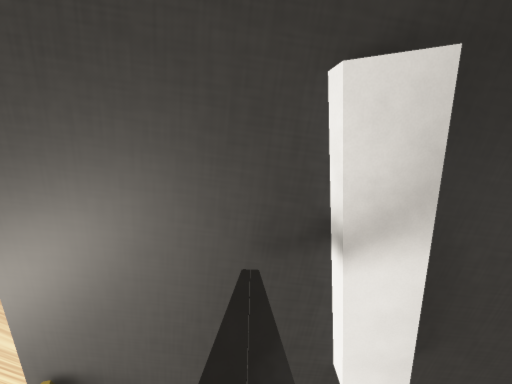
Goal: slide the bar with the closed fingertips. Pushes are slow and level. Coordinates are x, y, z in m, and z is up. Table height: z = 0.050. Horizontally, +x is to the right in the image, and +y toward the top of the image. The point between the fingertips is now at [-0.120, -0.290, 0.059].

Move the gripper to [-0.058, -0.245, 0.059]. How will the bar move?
It slides, and turns clockwise by about 20° (seen from above).
